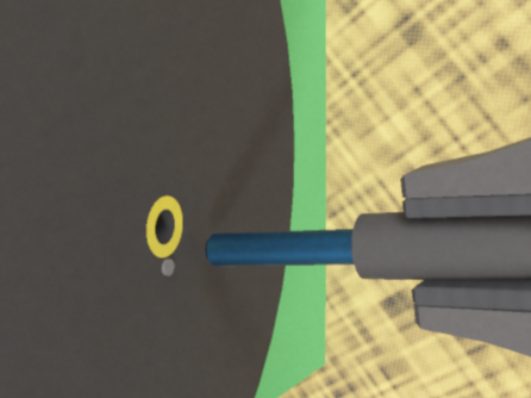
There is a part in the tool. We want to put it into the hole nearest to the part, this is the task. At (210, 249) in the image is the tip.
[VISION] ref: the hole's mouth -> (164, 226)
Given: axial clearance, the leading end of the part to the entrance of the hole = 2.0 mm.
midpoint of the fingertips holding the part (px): (415, 246)
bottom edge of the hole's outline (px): (162, 244)
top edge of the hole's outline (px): (167, 208)
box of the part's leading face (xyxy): [205, 238, 216, 261]
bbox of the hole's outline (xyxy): [154, 208, 175, 244]
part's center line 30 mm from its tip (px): (491, 243)
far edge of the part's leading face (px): (216, 250)
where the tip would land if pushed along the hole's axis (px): (196, 248)
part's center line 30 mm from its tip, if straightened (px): (485, 282)
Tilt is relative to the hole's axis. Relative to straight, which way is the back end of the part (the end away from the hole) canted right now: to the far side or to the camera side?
Far side
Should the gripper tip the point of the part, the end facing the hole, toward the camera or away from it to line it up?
Away from it
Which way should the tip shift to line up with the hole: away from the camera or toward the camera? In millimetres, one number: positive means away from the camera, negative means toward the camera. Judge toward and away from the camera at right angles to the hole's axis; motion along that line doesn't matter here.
-7
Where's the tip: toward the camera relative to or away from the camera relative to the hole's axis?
away
